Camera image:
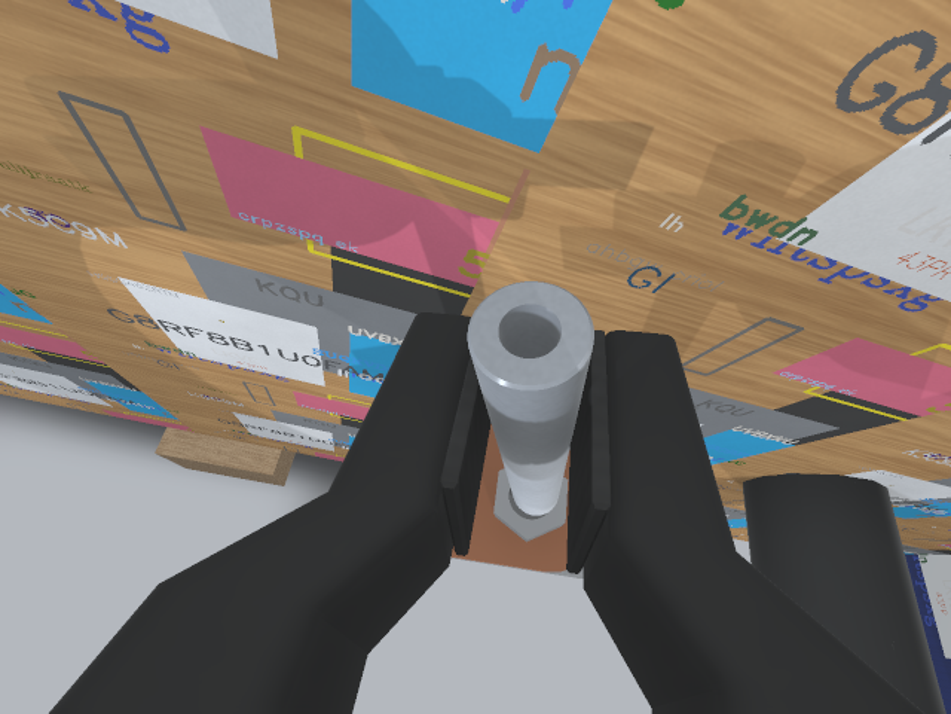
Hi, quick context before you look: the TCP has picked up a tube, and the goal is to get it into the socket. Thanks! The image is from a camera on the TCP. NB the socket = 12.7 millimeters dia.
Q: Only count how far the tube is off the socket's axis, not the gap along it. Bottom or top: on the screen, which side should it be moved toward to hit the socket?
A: top
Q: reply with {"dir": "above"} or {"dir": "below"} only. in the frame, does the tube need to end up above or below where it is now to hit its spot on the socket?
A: {"dir": "above"}
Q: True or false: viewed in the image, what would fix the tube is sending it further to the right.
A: False
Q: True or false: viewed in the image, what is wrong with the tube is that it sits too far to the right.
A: True
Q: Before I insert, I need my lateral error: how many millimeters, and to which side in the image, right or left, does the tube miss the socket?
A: 0.7 mm, right
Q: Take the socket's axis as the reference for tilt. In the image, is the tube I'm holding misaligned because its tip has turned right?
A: Yes
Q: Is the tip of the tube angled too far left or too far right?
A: Too far right
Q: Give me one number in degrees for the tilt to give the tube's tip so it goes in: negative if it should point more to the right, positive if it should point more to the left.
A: +3°
